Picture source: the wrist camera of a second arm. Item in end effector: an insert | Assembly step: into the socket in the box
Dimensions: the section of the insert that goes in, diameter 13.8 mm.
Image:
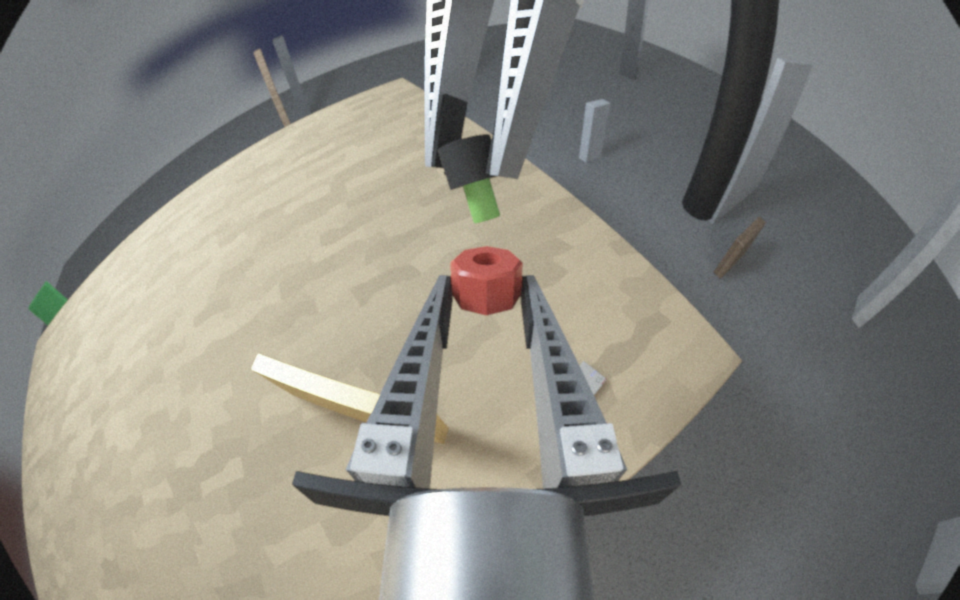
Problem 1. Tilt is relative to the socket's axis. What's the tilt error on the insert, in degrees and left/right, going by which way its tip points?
16° right

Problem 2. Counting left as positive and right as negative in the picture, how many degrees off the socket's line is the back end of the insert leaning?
16°

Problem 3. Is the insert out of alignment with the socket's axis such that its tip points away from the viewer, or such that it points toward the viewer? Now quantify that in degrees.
14° toward

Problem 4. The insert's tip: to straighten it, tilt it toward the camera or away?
Away, by 14°.
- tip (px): [487, 219]
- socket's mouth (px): [486, 258]
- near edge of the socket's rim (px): [486, 265]
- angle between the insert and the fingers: 25°
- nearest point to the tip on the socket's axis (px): [486, 218]
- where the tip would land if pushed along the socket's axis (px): [487, 260]
